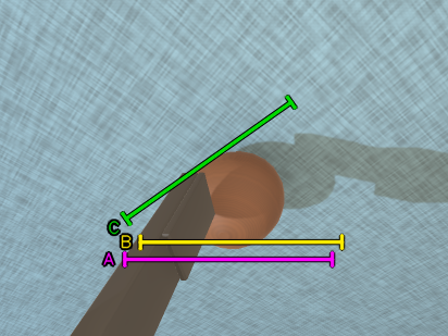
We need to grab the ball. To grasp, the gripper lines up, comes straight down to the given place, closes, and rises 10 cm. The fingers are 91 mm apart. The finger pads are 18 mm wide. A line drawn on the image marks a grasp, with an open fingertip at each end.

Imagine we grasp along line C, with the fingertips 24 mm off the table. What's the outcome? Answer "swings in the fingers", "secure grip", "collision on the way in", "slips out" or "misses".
slips out
